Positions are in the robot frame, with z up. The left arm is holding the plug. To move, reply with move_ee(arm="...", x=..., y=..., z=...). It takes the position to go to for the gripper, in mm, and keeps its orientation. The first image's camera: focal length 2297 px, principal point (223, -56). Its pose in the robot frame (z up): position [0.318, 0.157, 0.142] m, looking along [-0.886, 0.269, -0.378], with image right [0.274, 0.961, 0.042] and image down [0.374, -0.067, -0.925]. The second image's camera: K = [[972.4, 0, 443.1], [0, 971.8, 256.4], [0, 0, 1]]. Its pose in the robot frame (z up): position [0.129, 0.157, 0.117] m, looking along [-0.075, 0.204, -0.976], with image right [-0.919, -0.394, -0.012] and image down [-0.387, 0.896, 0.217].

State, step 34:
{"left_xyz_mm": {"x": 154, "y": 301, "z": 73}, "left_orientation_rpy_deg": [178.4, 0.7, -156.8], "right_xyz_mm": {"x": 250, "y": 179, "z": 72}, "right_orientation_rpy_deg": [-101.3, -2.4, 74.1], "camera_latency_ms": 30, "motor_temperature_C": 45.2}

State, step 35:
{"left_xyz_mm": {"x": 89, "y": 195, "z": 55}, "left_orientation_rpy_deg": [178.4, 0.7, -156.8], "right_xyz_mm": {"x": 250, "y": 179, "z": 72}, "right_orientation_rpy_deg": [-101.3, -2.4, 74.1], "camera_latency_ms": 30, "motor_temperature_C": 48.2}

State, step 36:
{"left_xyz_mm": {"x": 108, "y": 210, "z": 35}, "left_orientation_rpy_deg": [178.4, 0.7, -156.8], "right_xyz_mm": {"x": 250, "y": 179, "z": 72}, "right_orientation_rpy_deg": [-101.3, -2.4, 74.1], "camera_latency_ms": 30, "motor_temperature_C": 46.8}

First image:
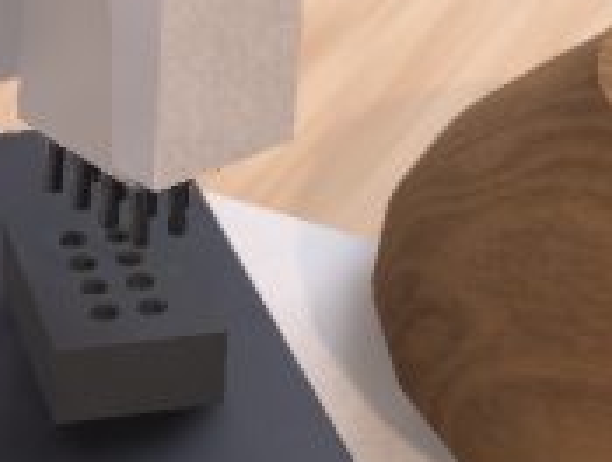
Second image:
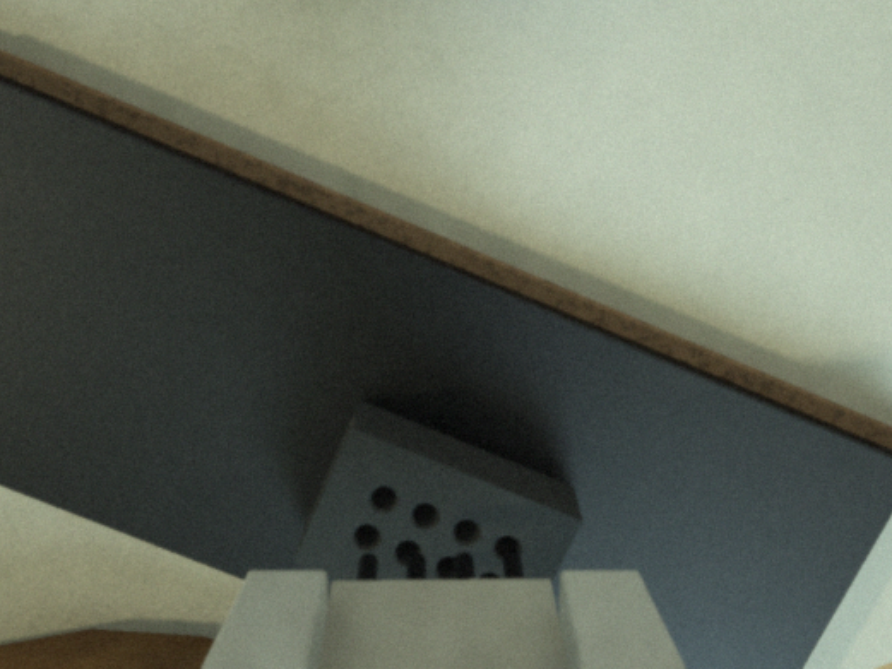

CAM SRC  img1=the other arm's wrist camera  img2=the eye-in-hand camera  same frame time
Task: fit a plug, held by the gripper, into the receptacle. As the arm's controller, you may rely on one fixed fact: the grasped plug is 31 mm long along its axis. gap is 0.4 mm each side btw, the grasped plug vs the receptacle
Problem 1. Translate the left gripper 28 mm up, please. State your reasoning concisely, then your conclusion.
Now at {"x": 108, "y": 210, "z": 35}
Move by {"x": 0, "y": 0, "z": 28}
x: 108 + 0 = 108
y: 210 + 0 = 210
z: 35 + 28 = 63
Answer: move_ee(arm="left", x=108, y=210, z=63)

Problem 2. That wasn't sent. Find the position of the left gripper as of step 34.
{"x": 154, "y": 301, "z": 73}
